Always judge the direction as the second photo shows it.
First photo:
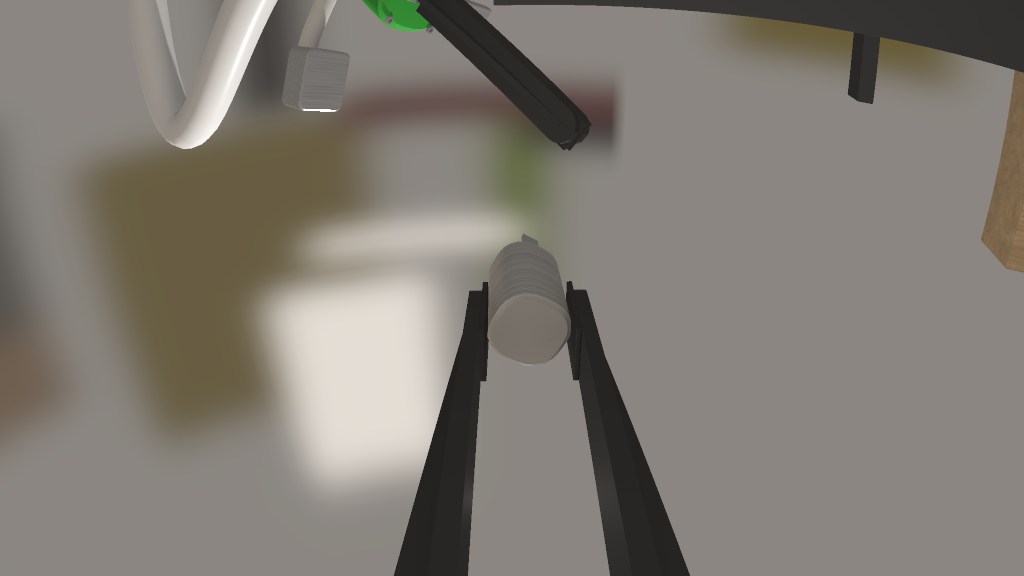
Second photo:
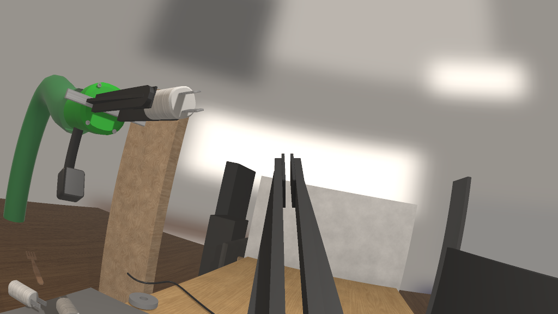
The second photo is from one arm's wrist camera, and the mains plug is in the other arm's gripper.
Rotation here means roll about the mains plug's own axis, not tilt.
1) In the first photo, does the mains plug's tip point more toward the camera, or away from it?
away
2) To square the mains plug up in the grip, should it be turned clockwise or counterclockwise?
clockwise
